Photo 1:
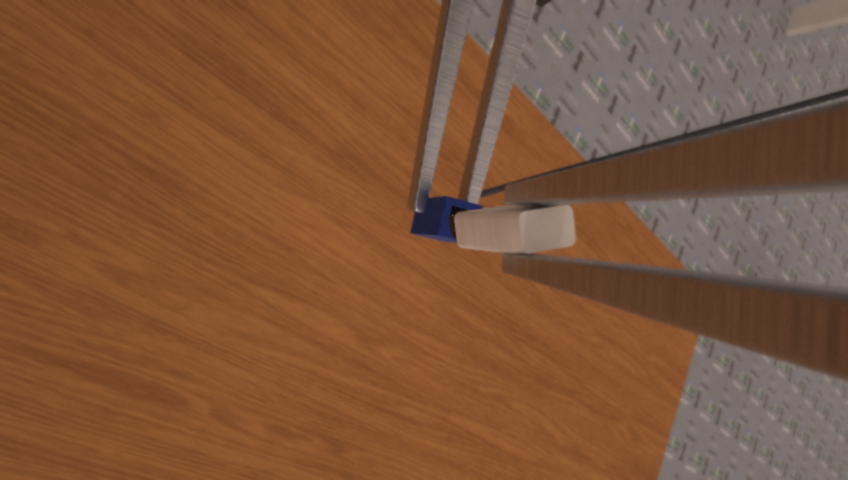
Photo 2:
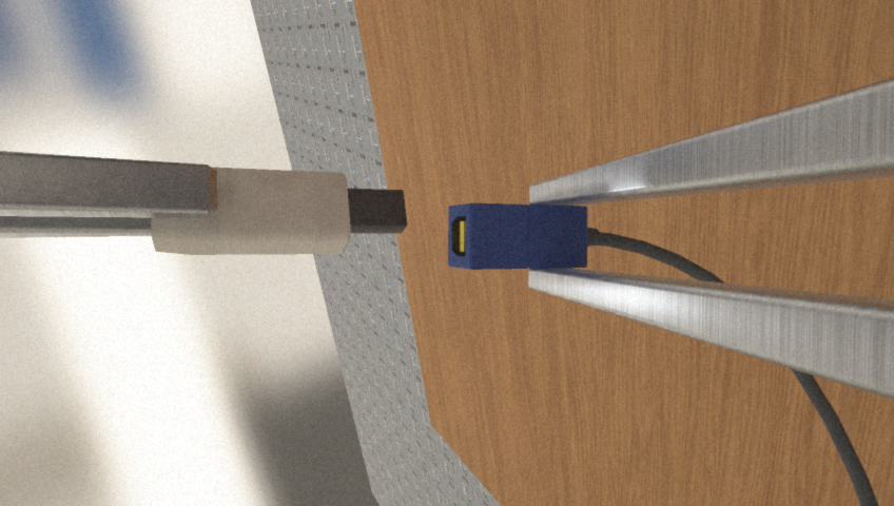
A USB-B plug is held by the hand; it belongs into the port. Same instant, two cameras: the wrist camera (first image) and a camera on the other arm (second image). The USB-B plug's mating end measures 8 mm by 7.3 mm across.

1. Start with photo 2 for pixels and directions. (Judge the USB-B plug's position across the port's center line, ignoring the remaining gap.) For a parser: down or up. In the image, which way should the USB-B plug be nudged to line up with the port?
down

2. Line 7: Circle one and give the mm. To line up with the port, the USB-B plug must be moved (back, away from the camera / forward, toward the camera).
Forward, toward the camera, 3.0 mm

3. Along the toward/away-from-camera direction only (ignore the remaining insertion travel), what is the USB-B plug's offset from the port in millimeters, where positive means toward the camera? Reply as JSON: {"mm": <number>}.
{"mm": -3.0}
